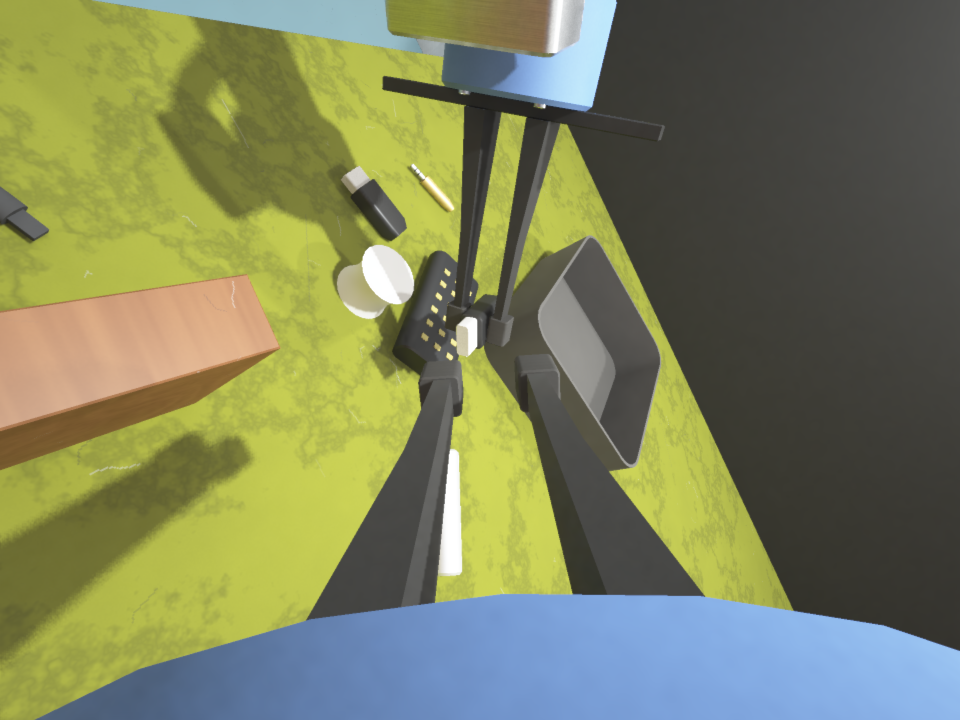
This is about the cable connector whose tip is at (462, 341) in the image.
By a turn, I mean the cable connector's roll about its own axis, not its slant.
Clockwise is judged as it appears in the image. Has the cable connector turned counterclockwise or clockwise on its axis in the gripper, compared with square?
counterclockwise
